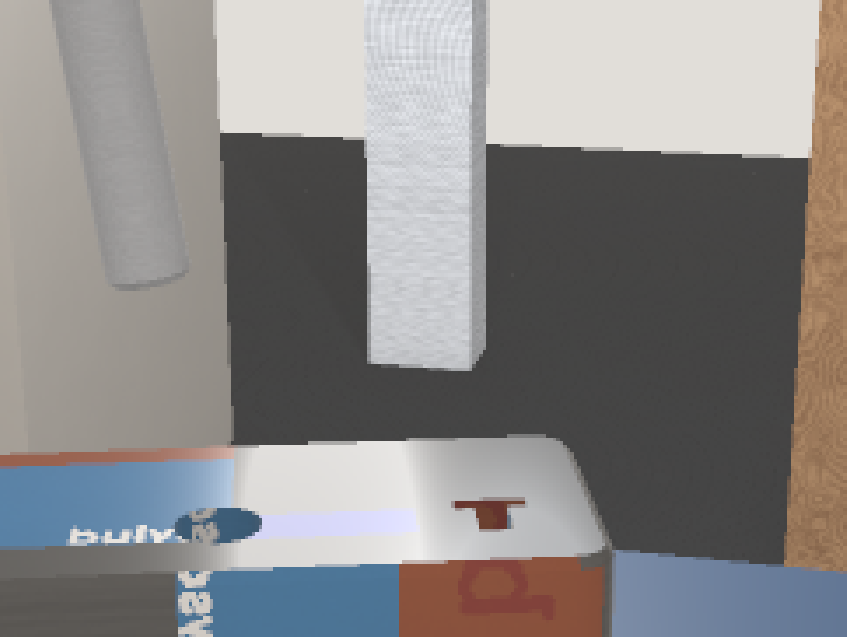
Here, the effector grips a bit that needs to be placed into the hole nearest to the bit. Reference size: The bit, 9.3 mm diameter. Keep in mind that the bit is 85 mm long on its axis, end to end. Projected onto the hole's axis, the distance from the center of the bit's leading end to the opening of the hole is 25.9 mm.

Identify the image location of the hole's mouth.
(218, 524)

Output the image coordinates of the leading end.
(150, 282)

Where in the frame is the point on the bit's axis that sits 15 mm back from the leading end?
(123, 145)

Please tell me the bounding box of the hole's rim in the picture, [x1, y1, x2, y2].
[173, 506, 262, 543]

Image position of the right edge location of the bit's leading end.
(184, 275)

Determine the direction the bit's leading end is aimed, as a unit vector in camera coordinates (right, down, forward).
[0.16, 0.96, 0.21]

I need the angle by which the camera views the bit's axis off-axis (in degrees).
80.8

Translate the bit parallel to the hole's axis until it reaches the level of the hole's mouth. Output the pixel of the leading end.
(162, 502)

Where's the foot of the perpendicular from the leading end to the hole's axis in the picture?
(208, 298)

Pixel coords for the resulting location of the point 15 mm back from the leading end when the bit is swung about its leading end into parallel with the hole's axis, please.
(142, 145)

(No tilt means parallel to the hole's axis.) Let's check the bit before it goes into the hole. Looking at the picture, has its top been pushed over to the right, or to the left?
Left

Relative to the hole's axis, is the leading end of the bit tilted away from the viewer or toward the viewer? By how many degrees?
6.8 degrees toward

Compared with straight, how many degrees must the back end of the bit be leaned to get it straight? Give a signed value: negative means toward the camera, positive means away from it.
-6.8°

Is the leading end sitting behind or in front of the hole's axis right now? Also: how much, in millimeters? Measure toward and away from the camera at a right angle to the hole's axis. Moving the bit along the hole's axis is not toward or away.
7.1 mm behind

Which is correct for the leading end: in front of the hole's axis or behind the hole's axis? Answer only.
Behind
